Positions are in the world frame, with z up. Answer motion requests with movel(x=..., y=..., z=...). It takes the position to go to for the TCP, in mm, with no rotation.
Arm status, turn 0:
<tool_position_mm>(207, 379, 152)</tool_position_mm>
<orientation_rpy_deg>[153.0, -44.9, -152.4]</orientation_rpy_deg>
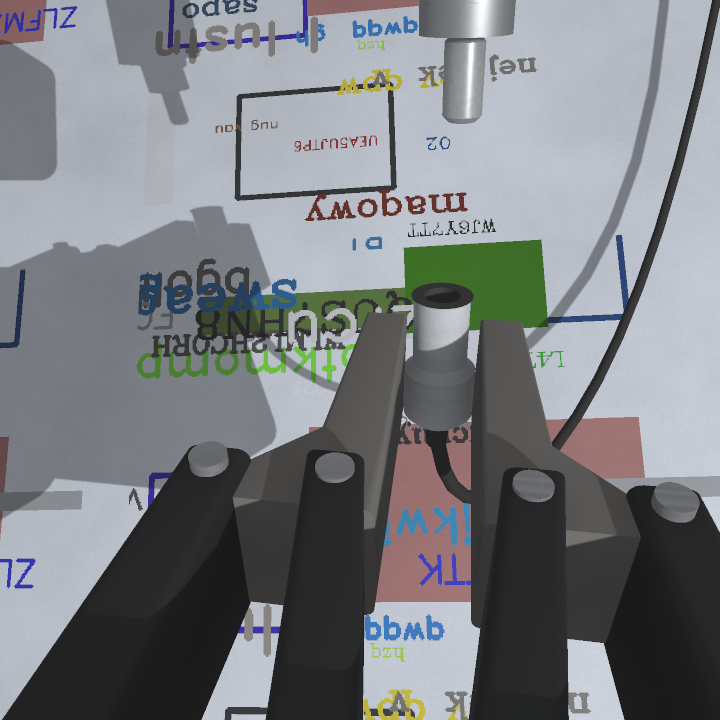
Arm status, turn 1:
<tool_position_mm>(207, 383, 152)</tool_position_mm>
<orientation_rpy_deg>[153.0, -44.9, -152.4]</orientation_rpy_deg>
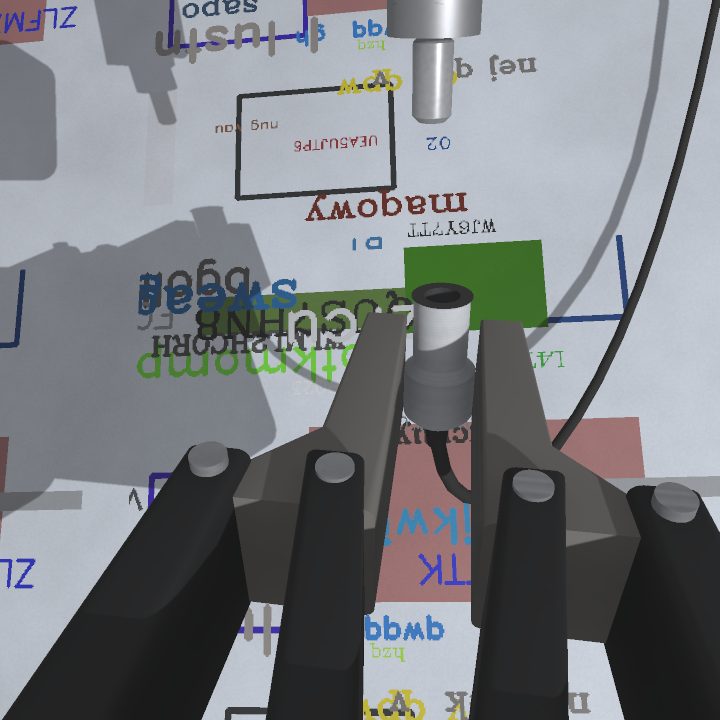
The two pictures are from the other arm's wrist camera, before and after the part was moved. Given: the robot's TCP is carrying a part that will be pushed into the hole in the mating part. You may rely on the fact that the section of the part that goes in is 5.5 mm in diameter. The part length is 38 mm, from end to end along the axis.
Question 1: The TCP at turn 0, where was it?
(207, 379, 152)
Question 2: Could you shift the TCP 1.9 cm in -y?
movel(x=207, y=364, z=152)
